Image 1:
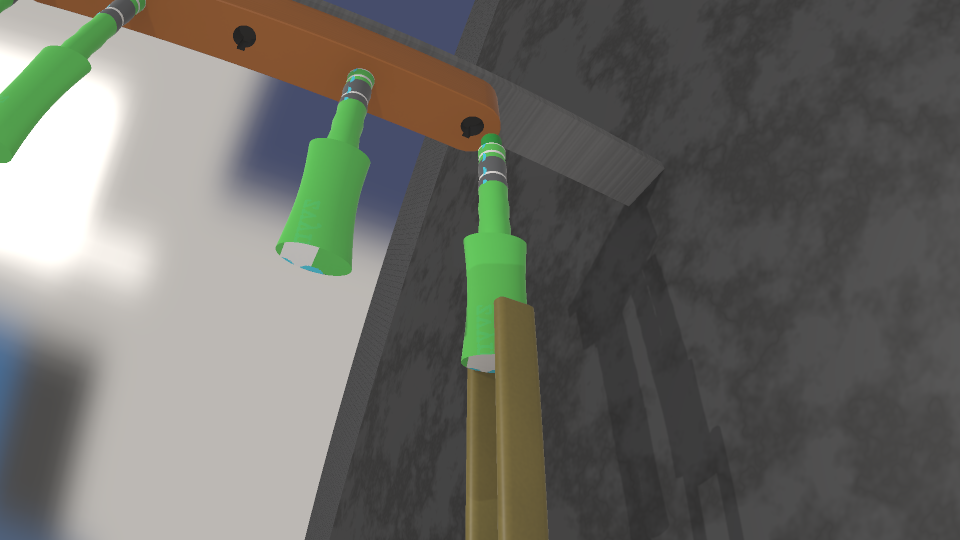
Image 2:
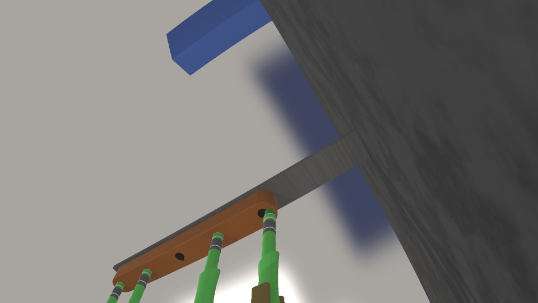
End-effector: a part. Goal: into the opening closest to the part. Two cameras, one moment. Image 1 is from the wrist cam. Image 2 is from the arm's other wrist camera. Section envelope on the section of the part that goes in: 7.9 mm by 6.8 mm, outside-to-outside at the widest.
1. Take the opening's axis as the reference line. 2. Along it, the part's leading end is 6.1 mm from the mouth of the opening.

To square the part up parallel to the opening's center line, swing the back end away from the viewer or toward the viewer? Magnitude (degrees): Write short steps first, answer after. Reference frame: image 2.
Tip at (269, 212)
50 mm back along its center line: (268, 264)
If it were straight, that would be at (269, 262)
The difference has a component of 2.0 px away from the viewer
At about 1.36 px/mm, that's 2.0 / 1.36 = 1.5 mm
Its back end leans asin(1.5 / 50) = 2° that way, so its tip points toward the viewer
Answer: 2 degrees toward

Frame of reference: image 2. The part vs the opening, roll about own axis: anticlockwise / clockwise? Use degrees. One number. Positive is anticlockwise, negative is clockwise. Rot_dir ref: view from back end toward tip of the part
21

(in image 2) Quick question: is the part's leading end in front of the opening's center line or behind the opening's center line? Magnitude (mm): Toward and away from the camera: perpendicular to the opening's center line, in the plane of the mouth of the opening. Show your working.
Image 2: tip at (269, 212), opening at (262, 213)
Image 1: tip at (491, 141), opening at (472, 126)
Let g be the gap along the axis, d the offset away from image 2's camera, and s the offset to the right in image 2
s ≈ 4.7 mm
In image 2 it looks -0.4 mm out along the axis: 0.54 g + 0.84 d - 0.02 s = -0.4
In image 1 it looks 5.8 mm across the axis (right is positive): -0.9 d + 0.43 s = 5.8
Solving: g = 6.0 mm, d = -4.2 mm
Answer: 4.2 mm in front

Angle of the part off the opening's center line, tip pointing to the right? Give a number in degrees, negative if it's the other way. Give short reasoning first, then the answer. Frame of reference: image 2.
Tip at (269, 212)
50 mm back along its center line: (268, 264)
If it were straight, that would be at (269, 262)
The difference has a component of 1.4 px to the left
At about 1.86 px/mm, that's 1.4 / 1.86 = 0.8 mm
Its back end leans asin(0.8 / 50) = 1° that way, so its tip points to the right
Answer: 1

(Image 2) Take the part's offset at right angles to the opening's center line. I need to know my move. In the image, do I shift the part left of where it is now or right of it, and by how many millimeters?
Left of it, 4.7 mm

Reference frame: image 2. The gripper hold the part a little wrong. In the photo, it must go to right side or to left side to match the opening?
Left side

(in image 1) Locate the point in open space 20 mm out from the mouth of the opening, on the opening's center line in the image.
(474, 161)

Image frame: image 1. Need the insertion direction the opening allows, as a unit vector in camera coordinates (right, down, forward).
[-0.04, -0.75, 0.66]

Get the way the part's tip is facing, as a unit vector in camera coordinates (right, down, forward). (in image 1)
[0.00, -0.75, 0.66]

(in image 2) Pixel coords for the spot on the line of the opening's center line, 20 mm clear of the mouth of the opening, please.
(262, 229)

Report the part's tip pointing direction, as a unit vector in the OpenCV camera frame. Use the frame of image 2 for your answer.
[0.02, -0.39, 0.92]

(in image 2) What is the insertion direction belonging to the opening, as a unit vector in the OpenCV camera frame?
[0.00, -0.37, 0.93]

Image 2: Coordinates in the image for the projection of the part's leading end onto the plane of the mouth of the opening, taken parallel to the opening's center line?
(269, 208)

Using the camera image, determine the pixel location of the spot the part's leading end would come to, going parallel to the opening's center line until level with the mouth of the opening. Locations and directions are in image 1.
(490, 131)
